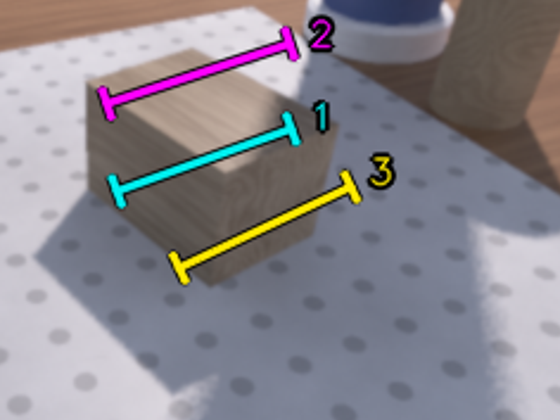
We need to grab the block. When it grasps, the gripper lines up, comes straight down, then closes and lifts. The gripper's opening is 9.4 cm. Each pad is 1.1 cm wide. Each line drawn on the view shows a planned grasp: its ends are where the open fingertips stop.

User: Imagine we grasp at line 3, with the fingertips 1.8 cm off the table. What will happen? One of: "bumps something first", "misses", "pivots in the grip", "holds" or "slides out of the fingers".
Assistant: holds
